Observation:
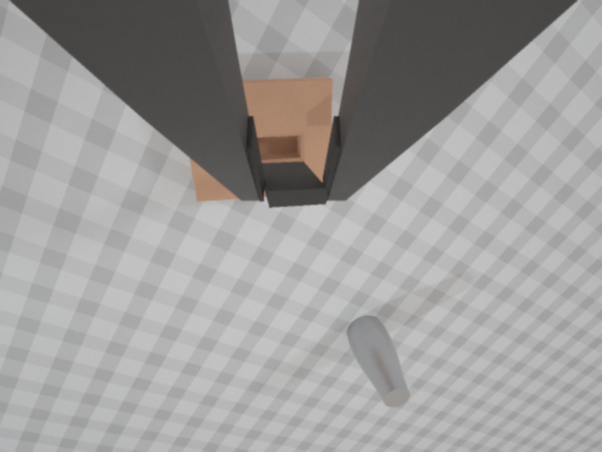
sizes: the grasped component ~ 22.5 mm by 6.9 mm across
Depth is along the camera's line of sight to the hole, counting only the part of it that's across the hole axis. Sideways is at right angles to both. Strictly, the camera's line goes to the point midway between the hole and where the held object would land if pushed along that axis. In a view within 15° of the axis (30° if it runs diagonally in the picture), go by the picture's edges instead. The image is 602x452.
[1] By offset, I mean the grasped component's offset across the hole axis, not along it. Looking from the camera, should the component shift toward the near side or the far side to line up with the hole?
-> Near side
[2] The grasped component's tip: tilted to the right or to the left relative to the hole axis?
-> Left
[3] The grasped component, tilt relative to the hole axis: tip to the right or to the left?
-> Left
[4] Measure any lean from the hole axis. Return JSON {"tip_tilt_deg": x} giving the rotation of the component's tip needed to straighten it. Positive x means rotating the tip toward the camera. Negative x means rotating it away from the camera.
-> {"tip_tilt_deg": 3}
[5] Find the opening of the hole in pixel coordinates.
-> (276, 148)
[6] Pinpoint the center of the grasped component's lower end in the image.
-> (282, 168)
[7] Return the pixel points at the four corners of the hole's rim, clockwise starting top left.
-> (250, 138), (301, 135), (301, 158), (252, 161)
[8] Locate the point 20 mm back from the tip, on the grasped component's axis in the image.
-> (287, 178)
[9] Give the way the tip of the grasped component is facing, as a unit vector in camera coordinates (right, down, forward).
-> [-0.16, -0.38, 0.91]
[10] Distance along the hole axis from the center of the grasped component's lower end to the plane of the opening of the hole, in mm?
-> Unclear from nearly end-on: probably 17 to 37 mm. A look from the side would help.
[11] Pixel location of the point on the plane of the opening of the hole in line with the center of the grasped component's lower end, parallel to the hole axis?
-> (276, 156)
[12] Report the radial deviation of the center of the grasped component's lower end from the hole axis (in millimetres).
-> 4.4
